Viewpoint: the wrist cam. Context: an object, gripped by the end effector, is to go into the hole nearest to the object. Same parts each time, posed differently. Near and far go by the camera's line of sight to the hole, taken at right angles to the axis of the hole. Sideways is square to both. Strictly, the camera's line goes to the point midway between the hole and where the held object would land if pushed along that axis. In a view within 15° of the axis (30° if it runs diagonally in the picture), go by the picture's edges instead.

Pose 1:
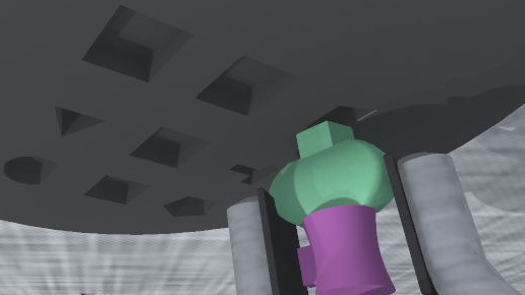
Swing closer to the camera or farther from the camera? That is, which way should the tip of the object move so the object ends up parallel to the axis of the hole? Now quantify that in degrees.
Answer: 0°
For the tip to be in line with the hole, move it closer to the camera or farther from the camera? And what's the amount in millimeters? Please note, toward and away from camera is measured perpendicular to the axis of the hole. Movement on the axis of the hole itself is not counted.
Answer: Closer, 2.2 mm
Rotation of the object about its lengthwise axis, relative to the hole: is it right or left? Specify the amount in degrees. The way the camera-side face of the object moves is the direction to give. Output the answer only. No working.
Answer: Right, 12°
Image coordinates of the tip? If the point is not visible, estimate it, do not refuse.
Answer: (318, 132)

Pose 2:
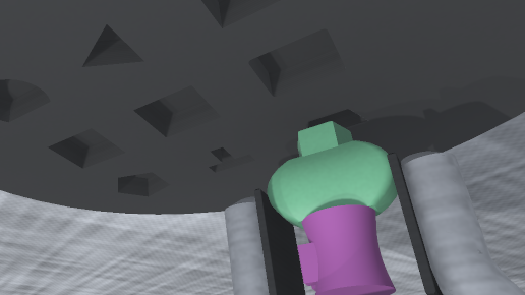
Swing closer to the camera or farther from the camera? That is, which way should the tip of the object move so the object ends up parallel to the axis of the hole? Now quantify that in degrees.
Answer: 0°
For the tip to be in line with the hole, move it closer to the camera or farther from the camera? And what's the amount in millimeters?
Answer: Farther, 2.8 mm
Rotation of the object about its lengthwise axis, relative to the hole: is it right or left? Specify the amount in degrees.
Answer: 0°
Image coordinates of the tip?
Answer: (318, 132)

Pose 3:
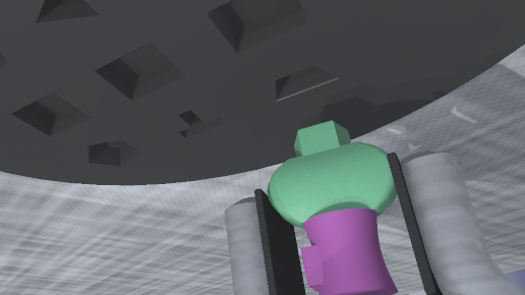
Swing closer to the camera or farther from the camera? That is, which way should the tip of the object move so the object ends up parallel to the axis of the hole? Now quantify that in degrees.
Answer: Farther, 3°
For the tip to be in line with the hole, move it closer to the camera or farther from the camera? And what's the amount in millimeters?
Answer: Closer, 4.5 mm
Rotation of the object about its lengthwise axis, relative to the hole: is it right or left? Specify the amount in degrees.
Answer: Right, 6°
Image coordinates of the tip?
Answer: (317, 130)
